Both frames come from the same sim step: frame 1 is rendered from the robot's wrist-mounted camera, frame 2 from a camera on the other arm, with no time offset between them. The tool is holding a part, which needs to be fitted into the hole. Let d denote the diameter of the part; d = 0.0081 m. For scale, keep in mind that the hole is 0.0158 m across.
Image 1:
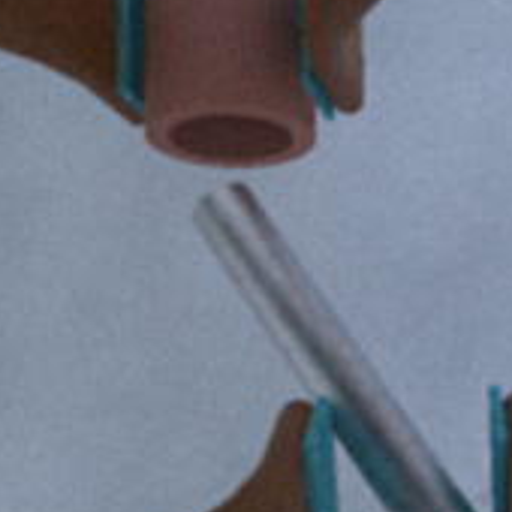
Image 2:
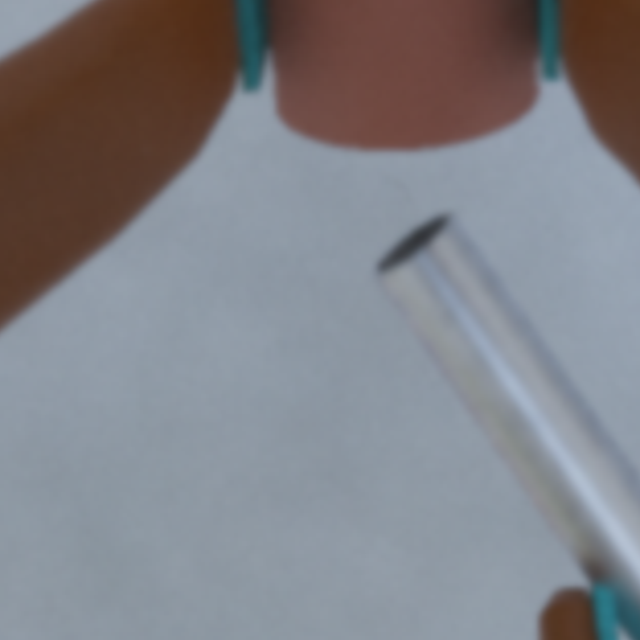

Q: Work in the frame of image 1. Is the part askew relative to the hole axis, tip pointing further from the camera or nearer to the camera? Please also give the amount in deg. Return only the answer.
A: Further, 19°
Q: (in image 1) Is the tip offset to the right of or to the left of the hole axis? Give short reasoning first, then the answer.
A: Tip at (221, 206), hole at (231, 138)
Gap along the axis ≈ 10.5 mm
Pushed straight in, it lands at (221, 124)
Its miss has a component of 9.8 px to the left
Scale that way ≈ 8.15 px/mm
Offset = 9.8 / 8.15 = 1.2 mm
Answer: Left
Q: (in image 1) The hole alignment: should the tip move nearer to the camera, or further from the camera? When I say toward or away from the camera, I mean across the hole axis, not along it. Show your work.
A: Image 1: tip at (221, 206), hole at (231, 138)
Image 2: tip at (413, 243), hole at (407, 93)
Let g be the gap along the axis, d the offset away from image 1's camera, and s the offset to the right in image 1
s ≈ -1.2 mm
In image 1 it looks 8.1 mm out along the axis: 0.93 g + 0.37 d = 8.1
In image 2 it looks 11.5 mm out along the axis: 0.92 g - 0.38 d - 0.08 s = 11.5
Solving: g = 10.5 mm, d = -4.5 mm
Answer: Further
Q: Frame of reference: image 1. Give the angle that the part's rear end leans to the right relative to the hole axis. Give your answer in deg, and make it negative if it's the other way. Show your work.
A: Tip at (221, 206)
30 mm back along its center line: (351, 395)
If it were straight, that would be at (222, 451)
The difference has a component of 125.8 px to the right
At about 8.78 px/mm, that's 125.8 / 8.78 = 14.3 mm
Its rear end leans asin(14.3 / 30) = 28° that way, so its tip points to the left
Answer: 28
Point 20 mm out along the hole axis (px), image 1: (232, 290)
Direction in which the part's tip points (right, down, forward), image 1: [-0.56, -0.76, 0.33]
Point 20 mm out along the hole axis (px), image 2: (420, 320)
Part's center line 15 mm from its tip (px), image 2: (522, 398)
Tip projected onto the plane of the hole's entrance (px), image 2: (406, 118)
